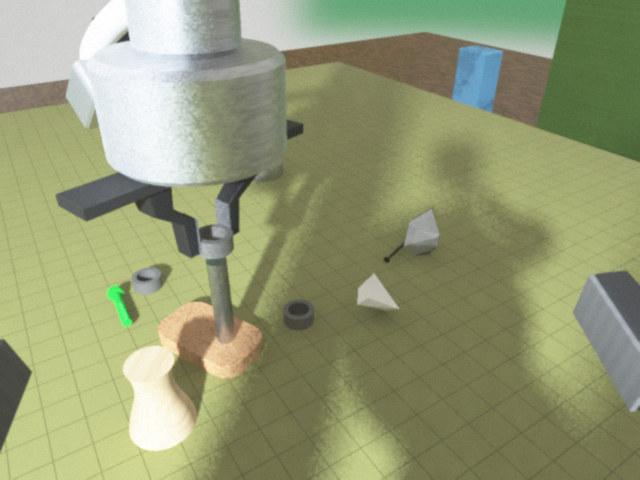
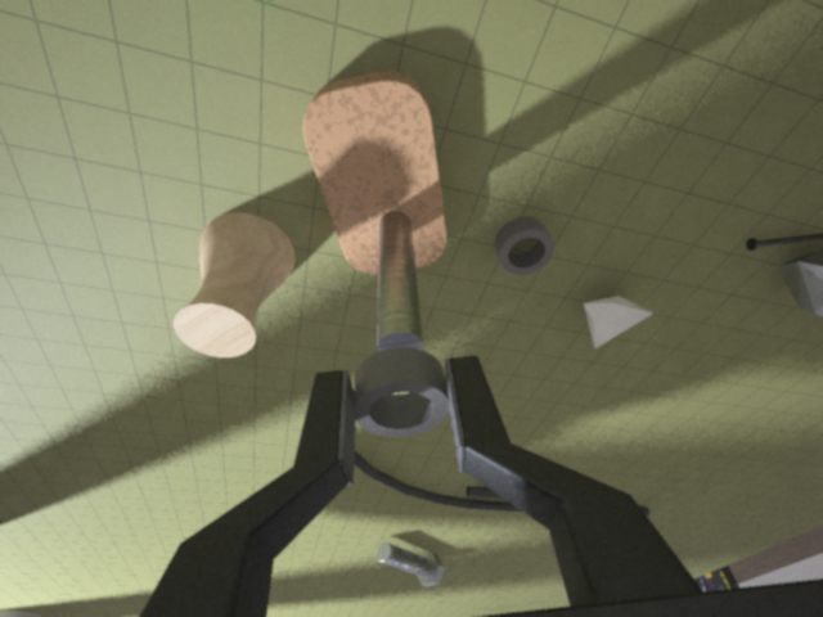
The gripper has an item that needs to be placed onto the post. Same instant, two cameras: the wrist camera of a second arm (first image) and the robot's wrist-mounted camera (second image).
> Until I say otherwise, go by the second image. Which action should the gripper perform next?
It's lined up and straight, so slide it straight on.
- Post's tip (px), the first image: (216, 260)
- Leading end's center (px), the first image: (214, 248)
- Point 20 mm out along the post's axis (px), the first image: (212, 228)
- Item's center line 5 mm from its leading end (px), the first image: (214, 240)
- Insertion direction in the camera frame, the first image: [0.00, 0.85, 0.53]
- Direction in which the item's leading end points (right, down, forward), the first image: [-0.01, 0.85, 0.52]
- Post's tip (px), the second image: (400, 348)
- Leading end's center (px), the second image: (399, 376)
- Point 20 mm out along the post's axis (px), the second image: (403, 420)
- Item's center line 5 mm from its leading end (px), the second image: (400, 394)
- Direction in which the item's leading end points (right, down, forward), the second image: [-0.07, -0.68, 0.73]
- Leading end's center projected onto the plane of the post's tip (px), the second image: (398, 350)
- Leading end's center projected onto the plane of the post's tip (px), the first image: (216, 260)
